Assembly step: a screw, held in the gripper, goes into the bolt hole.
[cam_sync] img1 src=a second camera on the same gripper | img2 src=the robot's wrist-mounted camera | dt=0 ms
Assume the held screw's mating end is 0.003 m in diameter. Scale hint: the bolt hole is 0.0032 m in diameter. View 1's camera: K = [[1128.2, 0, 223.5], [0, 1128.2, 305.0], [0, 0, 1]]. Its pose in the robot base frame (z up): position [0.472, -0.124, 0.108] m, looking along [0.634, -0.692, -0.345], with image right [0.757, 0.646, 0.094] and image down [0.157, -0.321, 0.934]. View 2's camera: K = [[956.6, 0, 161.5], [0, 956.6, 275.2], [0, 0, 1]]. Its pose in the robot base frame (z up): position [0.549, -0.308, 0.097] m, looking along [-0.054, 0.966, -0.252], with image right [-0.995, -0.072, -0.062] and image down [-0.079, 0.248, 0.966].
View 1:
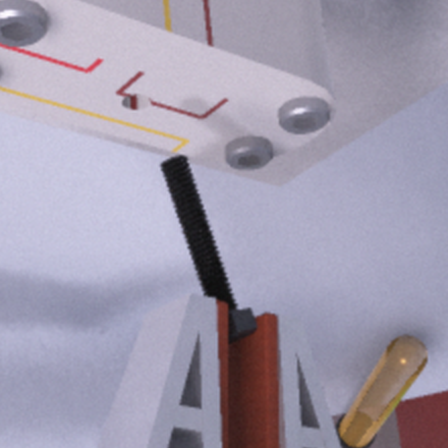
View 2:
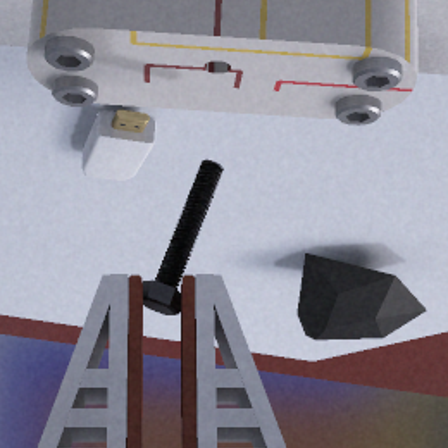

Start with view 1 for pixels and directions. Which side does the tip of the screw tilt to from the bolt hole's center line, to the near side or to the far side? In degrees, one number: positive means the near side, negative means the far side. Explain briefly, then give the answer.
If it were straight, the screw would be seen about 62° from end-on
It's seen about 74° from end-on
Its back end leans 74 - 62 = 12° to the far side, so its tip points to the near side
Answer: +12
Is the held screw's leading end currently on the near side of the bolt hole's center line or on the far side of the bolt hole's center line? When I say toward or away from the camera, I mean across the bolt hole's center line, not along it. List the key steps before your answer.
View 1: tip at (173, 160), bolt hole at (136, 102)
View 2: tip at (212, 165), bolt hole at (217, 67)
Let g be the gap along the axis, d the offset away from view 1's camera, and s the offset to the right in view 1
s ≈ 3.3 mm
In view 1 it looks 6.0 mm out along the axis: 0.86 g + 0.51 d - 0.01 s = 6.0
In view 2 it looks 11.6 mm out along the axis: 0.89 g - 0.38 d + 0.25 s = 11.6
Solving: g = 10.0 mm, d = -5.0 mm
Answer: Near side
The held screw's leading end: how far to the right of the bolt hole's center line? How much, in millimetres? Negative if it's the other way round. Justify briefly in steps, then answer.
Tip at (173, 160), bolt hole at (136, 102)
Gap along the axis ≈ 10.0 mm
Pushed straight in, it lands at (165, 74)
Its miss has a component of 31.0 px right
Scale that way ≈ 9.54 px/mm
Offset = 31.0 / 9.54 = 3.2 mm
Answer: +3.2
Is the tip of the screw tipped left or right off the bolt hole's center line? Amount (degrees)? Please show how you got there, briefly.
Tip at (173, 160)
10 mm back along its center line: (204, 253)
If it were straight, that would be at (181, 252)
The difference has a component of 23.8 px right
At about 10.23 px/mm, that's 23.8 / 10.23 = 2.3 mm
Its back end leans asin(2.3 / 10) = 13° that way, so its tip points left
Answer: Left, 13 degrees
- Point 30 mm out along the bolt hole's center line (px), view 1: (157, 369)
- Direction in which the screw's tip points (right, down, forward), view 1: [-0.32, -0.94, 0.14]
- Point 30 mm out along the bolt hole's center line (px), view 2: (204, 316)
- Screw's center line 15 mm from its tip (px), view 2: (169, 276)
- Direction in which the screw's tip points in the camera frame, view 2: [0.36, -0.90, 0.25]
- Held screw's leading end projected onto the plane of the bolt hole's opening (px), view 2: (216, 89)
